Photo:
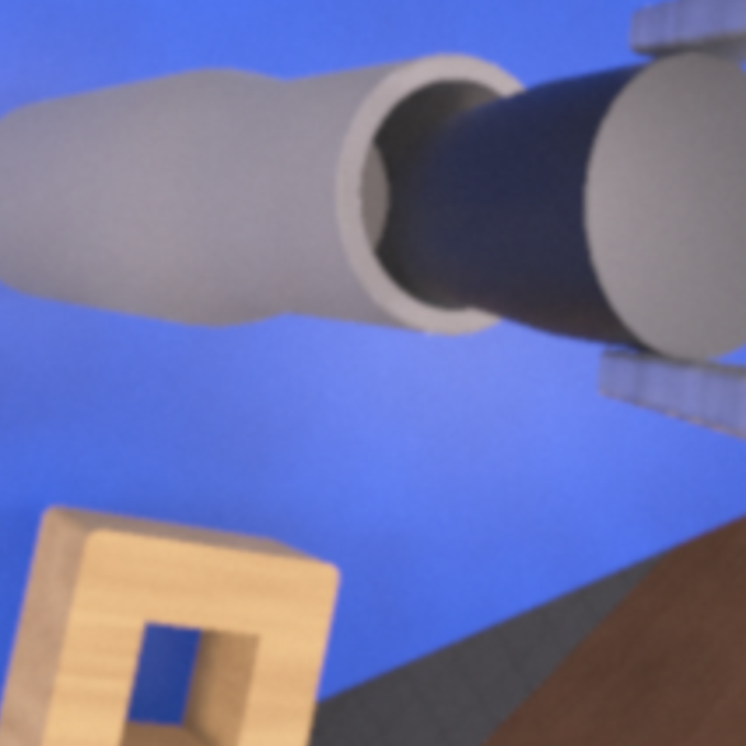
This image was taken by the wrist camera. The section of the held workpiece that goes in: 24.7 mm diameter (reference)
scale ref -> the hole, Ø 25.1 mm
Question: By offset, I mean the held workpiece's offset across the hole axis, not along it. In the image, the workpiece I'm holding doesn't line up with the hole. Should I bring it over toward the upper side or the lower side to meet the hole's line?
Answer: upper
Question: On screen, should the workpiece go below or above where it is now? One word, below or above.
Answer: above
